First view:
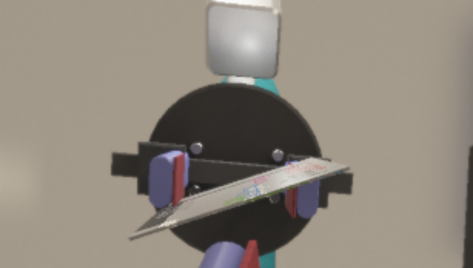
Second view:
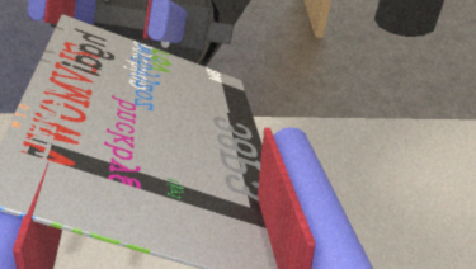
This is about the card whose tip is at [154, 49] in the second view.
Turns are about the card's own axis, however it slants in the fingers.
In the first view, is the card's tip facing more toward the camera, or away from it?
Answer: Toward
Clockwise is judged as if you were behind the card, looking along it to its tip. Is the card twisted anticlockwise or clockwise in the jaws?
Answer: Clockwise
